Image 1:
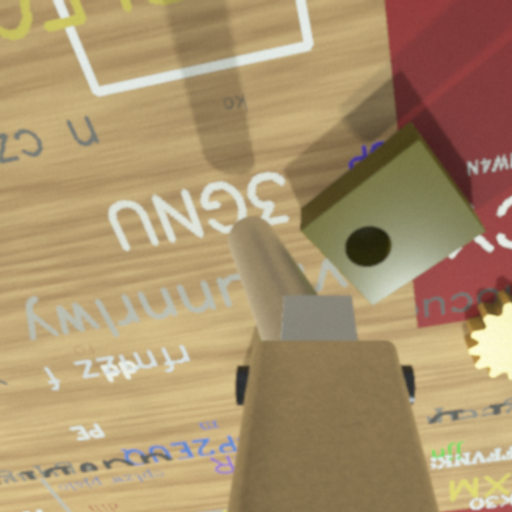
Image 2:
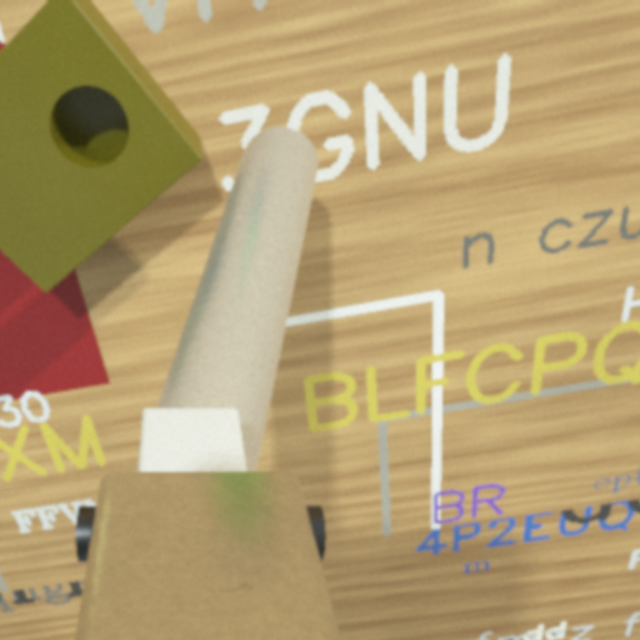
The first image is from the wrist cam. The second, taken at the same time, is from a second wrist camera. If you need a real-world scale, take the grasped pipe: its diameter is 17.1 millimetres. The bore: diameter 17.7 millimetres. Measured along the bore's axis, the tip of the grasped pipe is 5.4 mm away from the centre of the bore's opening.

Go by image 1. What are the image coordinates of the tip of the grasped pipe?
(252, 239)
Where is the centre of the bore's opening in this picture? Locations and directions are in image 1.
(368, 247)
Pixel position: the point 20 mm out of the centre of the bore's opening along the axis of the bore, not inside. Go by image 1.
(373, 276)
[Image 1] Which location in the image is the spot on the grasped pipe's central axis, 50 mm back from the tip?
(277, 289)
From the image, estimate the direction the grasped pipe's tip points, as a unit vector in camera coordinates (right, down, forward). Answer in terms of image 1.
[-0.25, -0.40, 0.88]
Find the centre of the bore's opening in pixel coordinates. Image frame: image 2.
(89, 128)
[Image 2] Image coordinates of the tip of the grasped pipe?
(279, 164)
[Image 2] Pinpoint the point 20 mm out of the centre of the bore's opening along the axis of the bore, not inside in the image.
(80, 154)
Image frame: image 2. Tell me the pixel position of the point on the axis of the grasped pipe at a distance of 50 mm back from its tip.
(241, 304)
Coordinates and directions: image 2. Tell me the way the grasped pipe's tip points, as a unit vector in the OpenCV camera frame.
[0.22, -0.74, 0.63]
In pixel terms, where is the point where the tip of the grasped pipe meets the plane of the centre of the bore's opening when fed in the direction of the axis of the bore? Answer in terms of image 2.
(277, 156)
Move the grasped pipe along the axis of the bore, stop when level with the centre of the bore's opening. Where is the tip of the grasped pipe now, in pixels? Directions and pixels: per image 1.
(253, 232)
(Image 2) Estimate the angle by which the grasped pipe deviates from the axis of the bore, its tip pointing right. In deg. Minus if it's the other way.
14
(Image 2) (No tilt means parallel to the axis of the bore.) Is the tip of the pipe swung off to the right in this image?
Yes.
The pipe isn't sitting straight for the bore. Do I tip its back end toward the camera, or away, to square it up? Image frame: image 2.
Toward
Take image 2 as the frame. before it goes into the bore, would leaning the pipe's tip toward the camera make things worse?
yes
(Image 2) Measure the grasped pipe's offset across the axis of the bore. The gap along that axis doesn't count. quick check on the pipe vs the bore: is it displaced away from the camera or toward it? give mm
away from the camera, 8.1 mm
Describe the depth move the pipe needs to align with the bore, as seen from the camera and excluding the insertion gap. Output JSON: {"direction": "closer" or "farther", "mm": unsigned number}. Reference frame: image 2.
{"direction": "closer", "mm": 8.1}
